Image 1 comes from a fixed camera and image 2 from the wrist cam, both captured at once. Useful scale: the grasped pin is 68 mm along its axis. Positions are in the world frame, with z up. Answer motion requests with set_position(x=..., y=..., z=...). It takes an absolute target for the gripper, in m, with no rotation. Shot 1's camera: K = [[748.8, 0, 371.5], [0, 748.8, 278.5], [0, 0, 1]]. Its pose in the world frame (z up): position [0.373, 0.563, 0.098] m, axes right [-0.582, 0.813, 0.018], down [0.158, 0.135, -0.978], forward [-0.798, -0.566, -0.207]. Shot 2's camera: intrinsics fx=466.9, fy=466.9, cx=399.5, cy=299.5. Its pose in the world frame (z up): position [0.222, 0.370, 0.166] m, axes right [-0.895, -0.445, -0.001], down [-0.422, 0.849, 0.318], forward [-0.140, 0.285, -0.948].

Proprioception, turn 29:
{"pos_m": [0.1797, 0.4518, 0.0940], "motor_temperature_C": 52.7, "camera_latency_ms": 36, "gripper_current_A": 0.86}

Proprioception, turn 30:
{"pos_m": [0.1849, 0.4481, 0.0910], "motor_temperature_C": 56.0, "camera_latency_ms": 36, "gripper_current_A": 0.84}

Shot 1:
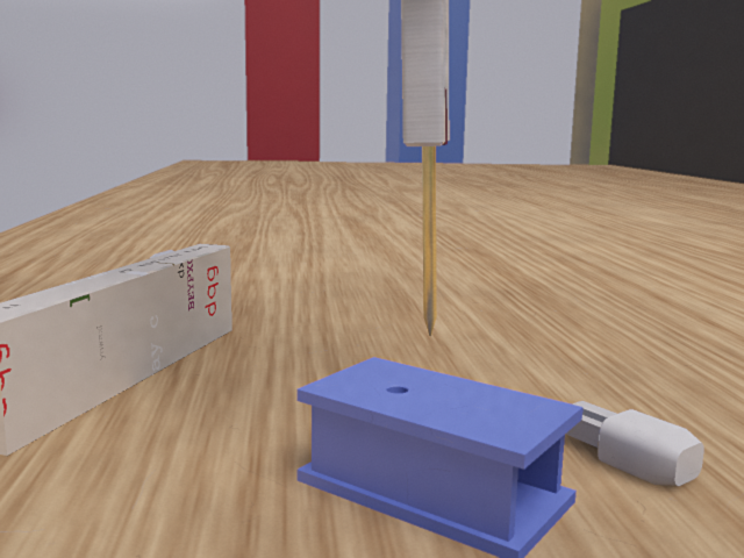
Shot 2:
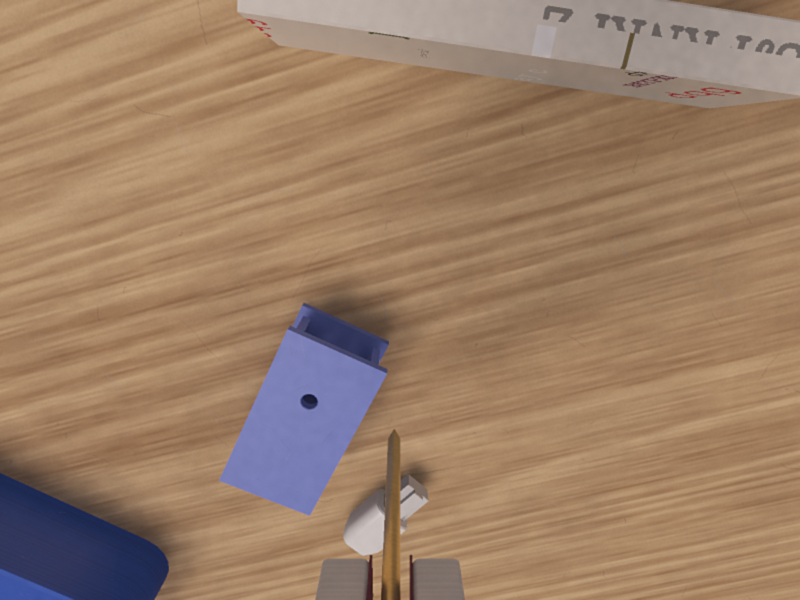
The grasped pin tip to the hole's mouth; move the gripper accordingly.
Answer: set_position(x=0.2136, y=0.4555, z=0.0839)
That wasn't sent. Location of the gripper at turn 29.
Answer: [0.1797, 0.4518, 0.0940]
